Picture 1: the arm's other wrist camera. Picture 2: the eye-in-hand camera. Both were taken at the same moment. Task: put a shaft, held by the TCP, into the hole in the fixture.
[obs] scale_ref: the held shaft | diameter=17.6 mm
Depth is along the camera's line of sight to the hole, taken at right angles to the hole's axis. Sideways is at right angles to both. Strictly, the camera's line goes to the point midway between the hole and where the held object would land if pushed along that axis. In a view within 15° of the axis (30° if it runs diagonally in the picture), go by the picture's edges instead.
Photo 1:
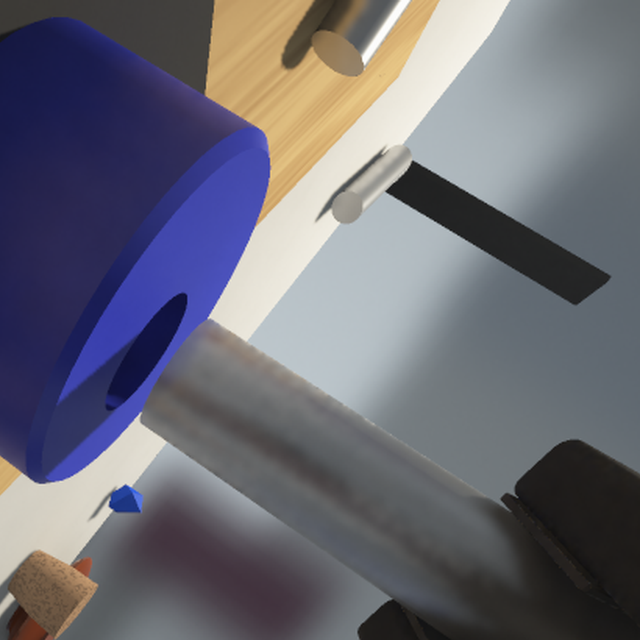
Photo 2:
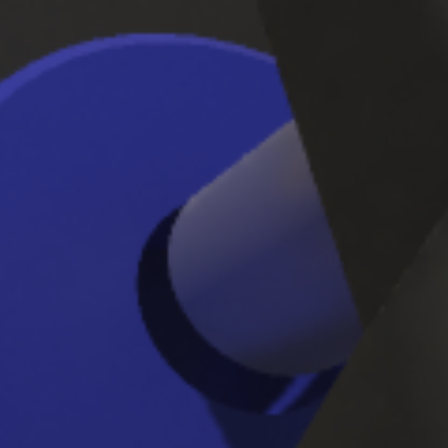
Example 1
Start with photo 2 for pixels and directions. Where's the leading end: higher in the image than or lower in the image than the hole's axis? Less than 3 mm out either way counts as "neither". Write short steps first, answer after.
Leading end at [270, 273], hole at [246, 301]
Gap along the axis ≈ 5.0 mm
Pushed straight in, it lands at [246, 286]
Its miss has a component of 13.2 px up in the image
Scale that way ≈ 12.1 px/mm
Offset = 13.2 / 12.1 = 1.1 mm
Final answer: neither
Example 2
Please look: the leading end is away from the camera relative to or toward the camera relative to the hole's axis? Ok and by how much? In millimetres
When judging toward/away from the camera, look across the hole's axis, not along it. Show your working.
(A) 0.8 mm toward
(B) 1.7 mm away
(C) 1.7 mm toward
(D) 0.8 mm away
Photo 2: leading end at [270, 273], hole at [246, 301]
Photo 1: leading end at [176, 373], hole at [146, 354]
Let g be the gap along the axis, d the offset away from photo 2's camera, and s the offset downward in photo 2
s ≈ -1.1 mm
In photo 2 it looks 3.0 mm out along the axis: 0.46 g + 0.89 d + 0.01 s = 3.0
In photo 1 it looks 5.2 mm out along the axis: 0.97 g + 0.18 d - 0.16 s = 5.2
Solving: g = 5.0 mm, d = 0.8 mm
Final answer: D
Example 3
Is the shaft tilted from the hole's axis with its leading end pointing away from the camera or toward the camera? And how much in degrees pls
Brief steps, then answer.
If it were straight, the shaft would be seen about 28° from end-on
It's seen about 28° from end-on
Its back end leans 28 - 28 = 0°
Final answer: 0°
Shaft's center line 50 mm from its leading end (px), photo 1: [480, 577]
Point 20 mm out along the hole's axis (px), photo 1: [258, 433]
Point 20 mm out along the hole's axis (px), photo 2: [352, 244]
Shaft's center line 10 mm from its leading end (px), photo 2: [320, 243]
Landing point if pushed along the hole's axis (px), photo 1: [149, 354]
